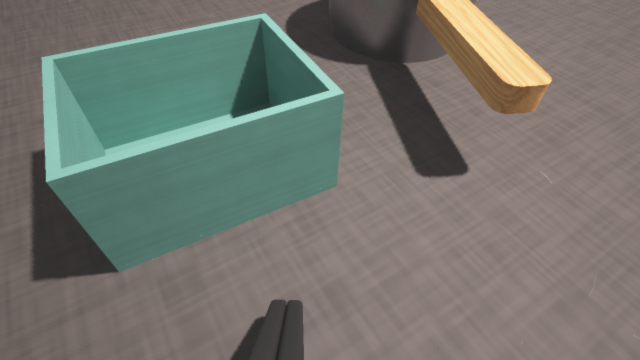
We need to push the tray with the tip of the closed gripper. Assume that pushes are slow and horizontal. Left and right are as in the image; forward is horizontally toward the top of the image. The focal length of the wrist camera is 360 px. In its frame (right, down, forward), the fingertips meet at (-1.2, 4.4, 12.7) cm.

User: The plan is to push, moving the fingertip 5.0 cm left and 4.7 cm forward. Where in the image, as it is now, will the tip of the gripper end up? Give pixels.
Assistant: (180, 199)

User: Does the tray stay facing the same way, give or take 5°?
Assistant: No.
